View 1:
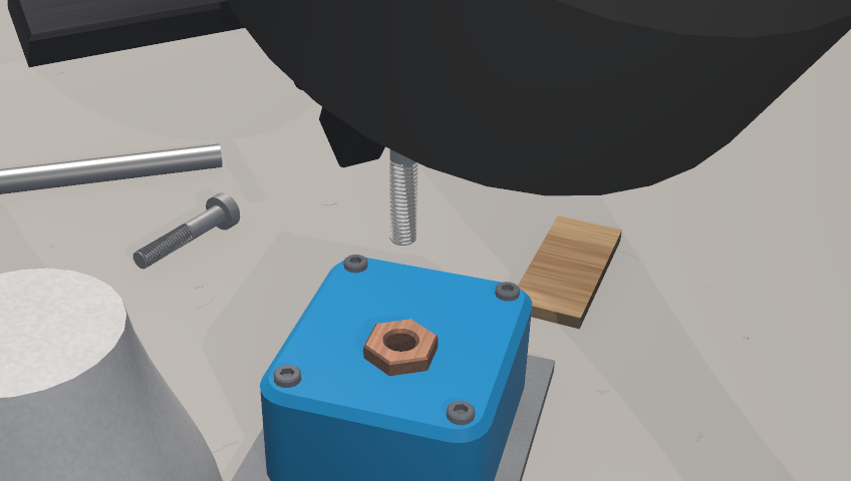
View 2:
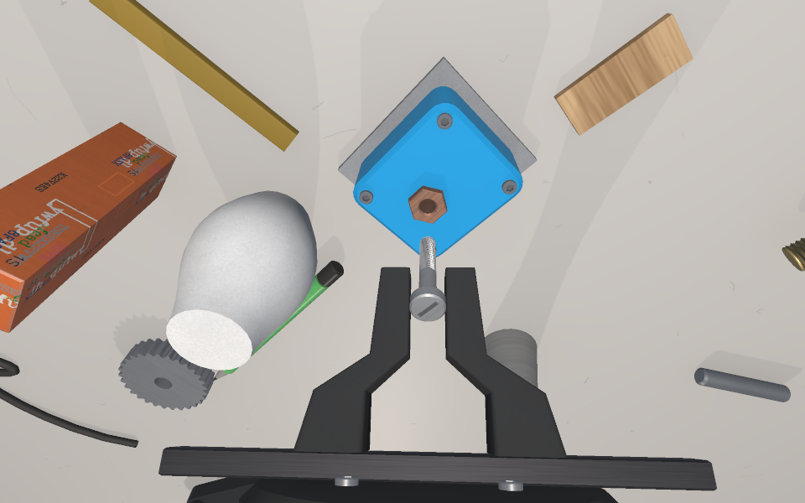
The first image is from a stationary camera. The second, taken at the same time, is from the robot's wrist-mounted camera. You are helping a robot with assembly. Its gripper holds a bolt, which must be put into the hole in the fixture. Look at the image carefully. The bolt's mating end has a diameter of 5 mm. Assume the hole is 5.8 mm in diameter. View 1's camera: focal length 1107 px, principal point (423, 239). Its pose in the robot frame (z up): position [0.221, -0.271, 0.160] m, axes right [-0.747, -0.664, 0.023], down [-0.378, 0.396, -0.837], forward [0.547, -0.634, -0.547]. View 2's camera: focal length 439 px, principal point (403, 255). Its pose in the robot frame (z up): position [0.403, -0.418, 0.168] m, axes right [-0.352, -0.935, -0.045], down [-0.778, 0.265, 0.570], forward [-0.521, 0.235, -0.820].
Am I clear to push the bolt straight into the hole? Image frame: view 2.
Yes. It's lined up and straight, so slide it straight in.
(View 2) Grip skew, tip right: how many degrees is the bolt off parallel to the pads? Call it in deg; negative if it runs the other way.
0
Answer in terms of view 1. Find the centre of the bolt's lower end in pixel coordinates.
(402, 238)
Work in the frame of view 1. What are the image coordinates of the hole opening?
(401, 339)
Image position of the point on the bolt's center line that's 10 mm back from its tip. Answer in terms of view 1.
(403, 190)
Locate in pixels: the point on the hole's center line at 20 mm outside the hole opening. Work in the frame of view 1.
(402, 252)
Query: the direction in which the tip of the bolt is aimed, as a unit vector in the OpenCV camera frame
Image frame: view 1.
[-0.02, 0.84, 0.55]
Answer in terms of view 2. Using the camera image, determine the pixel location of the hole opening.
(427, 207)
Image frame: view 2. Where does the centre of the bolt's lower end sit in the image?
(427, 242)
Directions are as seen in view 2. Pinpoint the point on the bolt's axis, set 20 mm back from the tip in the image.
(427, 282)
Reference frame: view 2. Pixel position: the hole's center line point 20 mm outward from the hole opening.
(427, 237)
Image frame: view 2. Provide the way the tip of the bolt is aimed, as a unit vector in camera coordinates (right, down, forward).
[0.04, -0.57, 0.82]
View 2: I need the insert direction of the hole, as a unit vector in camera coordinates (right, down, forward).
[0.04, -0.57, 0.82]
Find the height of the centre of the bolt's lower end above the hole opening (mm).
23.1
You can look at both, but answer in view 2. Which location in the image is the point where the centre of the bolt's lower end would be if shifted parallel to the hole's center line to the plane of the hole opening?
(427, 207)
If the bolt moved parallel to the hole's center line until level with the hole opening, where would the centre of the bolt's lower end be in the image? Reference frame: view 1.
(401, 340)
